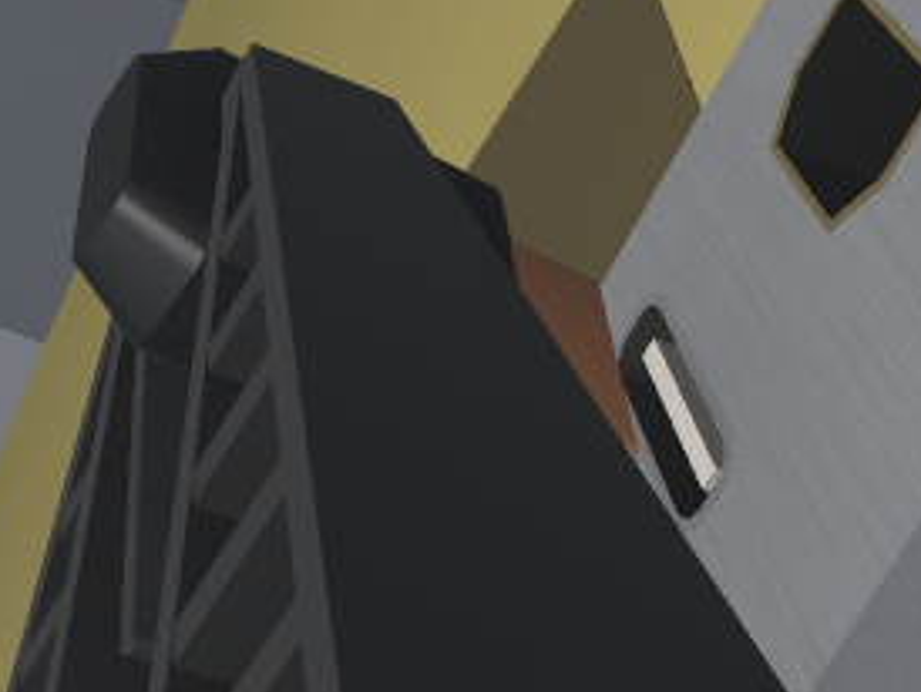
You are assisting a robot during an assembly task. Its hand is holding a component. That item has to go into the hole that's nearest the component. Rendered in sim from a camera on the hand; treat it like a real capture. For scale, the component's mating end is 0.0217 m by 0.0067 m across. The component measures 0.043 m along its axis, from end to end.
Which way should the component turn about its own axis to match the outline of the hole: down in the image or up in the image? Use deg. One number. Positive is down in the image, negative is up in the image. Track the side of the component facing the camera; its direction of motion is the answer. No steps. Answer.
-9
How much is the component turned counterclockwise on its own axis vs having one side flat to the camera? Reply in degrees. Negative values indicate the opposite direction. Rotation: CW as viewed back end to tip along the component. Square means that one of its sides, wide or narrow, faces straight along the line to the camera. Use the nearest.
-33
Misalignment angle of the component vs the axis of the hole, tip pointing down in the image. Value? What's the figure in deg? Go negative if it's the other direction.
5
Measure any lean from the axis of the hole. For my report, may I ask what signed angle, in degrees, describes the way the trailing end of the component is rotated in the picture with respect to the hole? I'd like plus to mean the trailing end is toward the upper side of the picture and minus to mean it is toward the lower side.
+5°
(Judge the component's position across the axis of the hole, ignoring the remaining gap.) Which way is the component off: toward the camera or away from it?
Toward the camera, 1.6 mm.
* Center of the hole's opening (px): [668, 406]
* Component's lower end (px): [595, 390]
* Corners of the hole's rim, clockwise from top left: [652, 293], [732, 457], [686, 533], [612, 361]
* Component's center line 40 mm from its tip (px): [142, 169]
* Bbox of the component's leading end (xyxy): [552, 270, 644, 524]
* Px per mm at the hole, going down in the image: 13.0
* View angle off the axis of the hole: 62°
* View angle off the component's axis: 62°
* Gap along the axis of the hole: 7.1 mm
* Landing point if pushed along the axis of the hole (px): [674, 420]
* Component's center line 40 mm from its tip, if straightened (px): [120, 209]
